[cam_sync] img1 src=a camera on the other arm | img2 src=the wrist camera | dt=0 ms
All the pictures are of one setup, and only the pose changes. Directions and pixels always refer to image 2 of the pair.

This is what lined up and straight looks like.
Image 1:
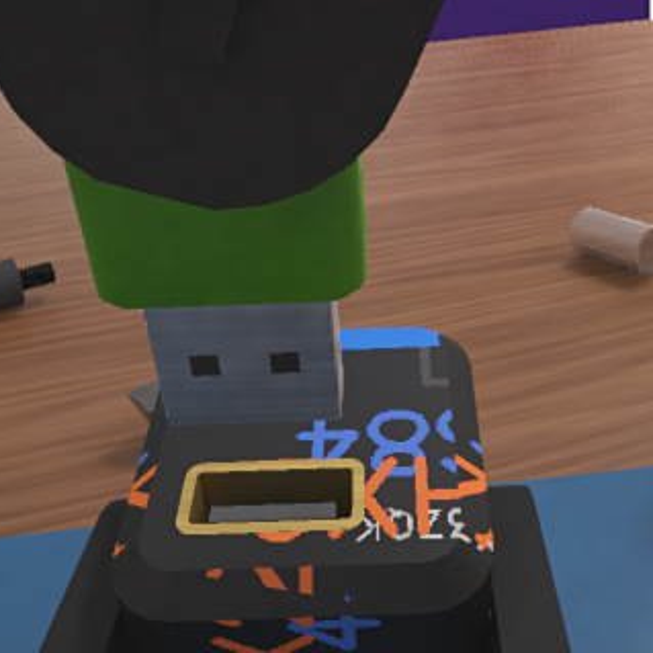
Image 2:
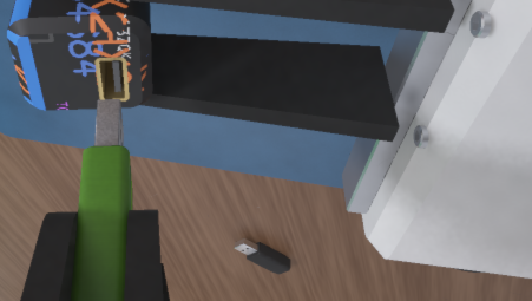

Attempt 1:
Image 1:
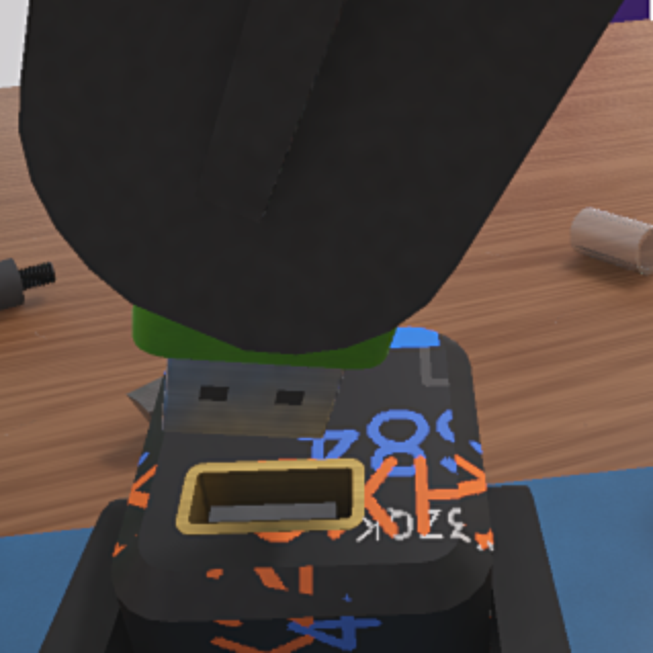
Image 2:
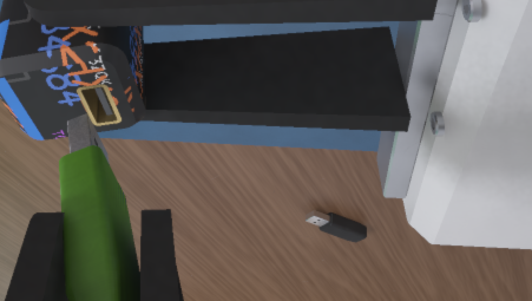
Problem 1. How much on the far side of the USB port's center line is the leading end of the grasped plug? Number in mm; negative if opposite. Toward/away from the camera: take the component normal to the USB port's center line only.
3
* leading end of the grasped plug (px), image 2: [87, 137]
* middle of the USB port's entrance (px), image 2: [99, 105]

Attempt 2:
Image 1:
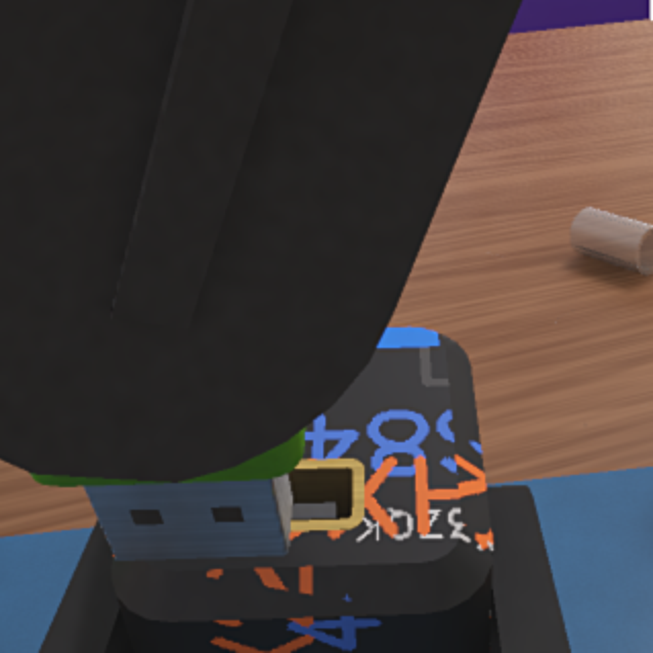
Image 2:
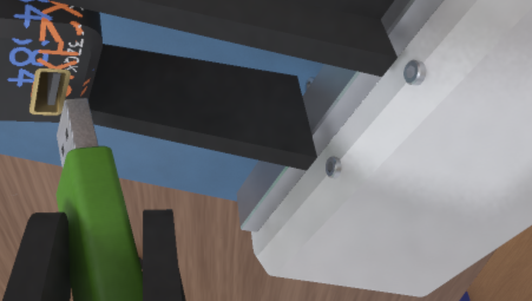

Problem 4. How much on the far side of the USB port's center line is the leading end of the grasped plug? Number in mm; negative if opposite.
5
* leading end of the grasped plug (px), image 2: [71, 116]
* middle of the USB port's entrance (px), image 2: [49, 92]

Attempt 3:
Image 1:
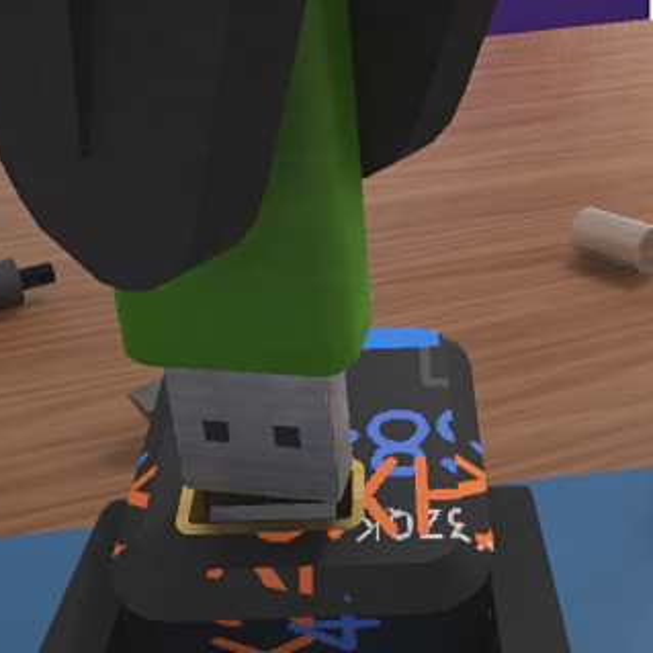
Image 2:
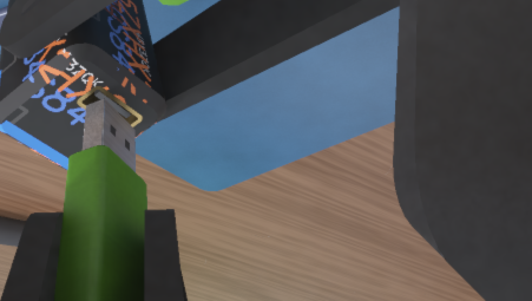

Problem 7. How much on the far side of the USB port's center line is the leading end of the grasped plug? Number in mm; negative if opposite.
0
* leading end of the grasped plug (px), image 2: [111, 117]
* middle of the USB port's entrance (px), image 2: [110, 110]
